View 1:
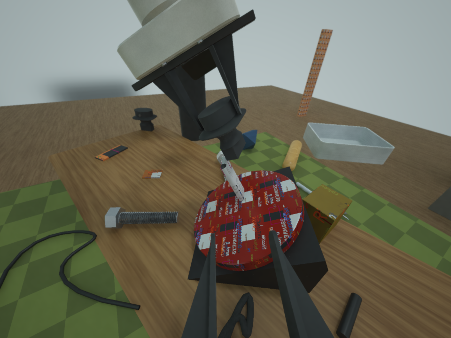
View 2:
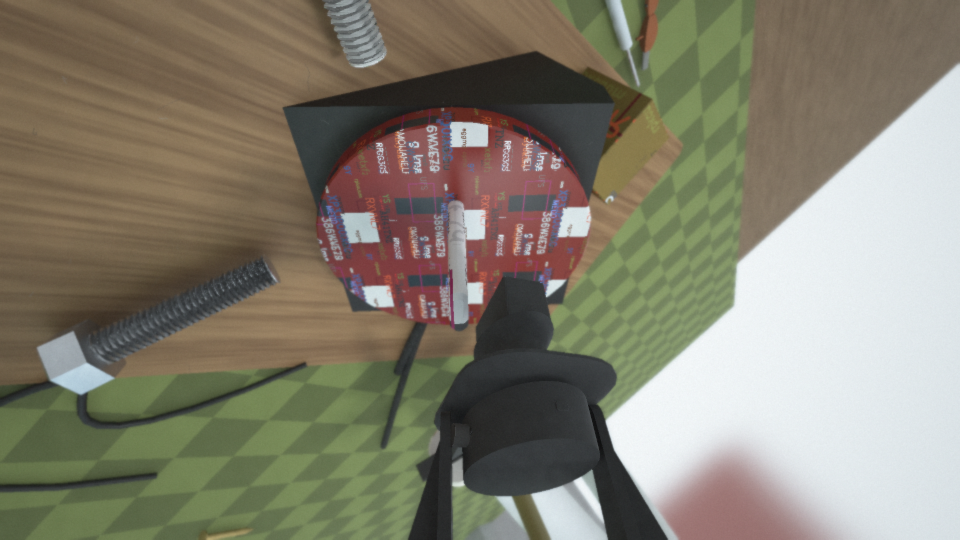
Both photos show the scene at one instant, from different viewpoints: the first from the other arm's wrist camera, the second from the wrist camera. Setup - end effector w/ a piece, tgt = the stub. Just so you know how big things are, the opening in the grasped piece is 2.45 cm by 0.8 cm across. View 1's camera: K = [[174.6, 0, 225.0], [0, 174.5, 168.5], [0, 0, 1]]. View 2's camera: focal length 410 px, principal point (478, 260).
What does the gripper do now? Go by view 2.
Twist the piece 17° counterclockwise, as seen from its tail end. Move the piece 18.1 mm left and 6.4 mm farther from the camera. Then guide it straight on.
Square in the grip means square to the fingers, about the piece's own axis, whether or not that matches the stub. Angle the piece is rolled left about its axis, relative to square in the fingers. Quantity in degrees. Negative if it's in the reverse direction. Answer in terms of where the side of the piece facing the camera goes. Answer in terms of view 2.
-17
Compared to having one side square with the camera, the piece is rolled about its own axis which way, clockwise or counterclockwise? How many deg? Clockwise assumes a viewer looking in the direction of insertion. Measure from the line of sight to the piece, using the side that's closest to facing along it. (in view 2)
clockwise, 25°
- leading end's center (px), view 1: (236, 151)
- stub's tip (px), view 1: (223, 161)
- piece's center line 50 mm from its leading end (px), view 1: (216, 111)
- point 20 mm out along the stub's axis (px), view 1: (215, 147)
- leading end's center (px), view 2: (507, 306)
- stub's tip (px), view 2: (458, 316)
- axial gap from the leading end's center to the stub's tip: 2.2 mm
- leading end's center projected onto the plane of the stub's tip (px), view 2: (506, 301)
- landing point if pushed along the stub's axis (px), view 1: (237, 153)
